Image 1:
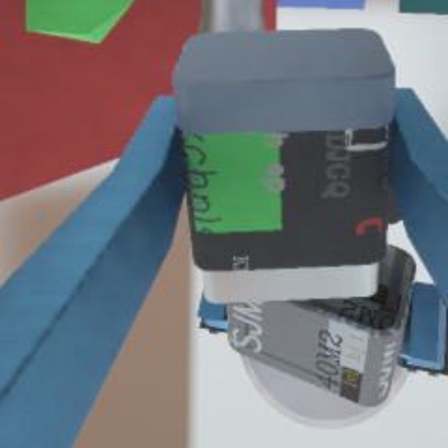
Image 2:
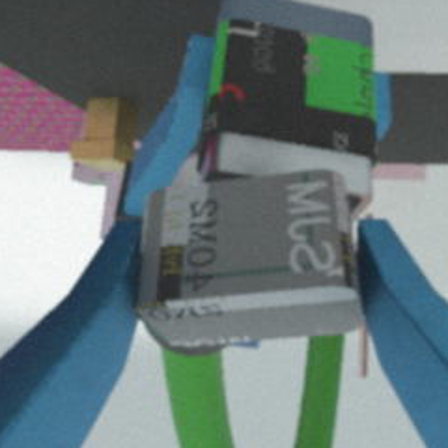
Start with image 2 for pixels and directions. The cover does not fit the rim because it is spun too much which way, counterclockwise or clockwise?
counterclockwise
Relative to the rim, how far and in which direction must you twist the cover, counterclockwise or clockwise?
Twist it 24° clockwise.
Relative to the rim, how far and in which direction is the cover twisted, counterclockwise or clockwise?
It's twisted 24° counterclockwise.
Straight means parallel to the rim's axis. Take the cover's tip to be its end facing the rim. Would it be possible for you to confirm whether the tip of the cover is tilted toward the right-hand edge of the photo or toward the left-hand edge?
It is tilted toward the left-hand edge.
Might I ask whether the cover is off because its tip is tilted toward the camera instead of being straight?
No
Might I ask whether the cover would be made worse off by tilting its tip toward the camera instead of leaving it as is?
No
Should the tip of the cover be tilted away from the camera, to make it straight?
No
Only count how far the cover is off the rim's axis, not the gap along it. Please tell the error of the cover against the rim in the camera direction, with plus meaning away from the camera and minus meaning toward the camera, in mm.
-5.1 mm
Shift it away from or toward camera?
Away
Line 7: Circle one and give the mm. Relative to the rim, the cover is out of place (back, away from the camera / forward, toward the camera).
Forward, toward the camera, 5.1 mm
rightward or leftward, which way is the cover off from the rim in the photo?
leftward
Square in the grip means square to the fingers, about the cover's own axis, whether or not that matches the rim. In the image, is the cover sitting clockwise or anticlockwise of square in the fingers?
anticlockwise
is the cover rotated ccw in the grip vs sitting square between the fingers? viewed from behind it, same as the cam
yes
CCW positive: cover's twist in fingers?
+12°
